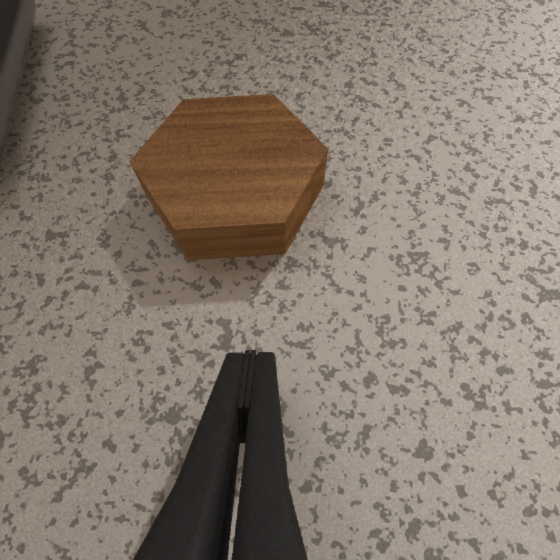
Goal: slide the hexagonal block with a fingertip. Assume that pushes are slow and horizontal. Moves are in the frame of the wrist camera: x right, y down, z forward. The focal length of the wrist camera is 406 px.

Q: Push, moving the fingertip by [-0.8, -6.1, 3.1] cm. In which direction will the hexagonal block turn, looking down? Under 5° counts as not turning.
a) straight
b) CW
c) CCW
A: a

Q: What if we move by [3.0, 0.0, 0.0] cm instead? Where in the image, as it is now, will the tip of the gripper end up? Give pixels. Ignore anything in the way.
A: [354, 366]

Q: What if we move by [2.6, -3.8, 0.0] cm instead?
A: [340, 235]
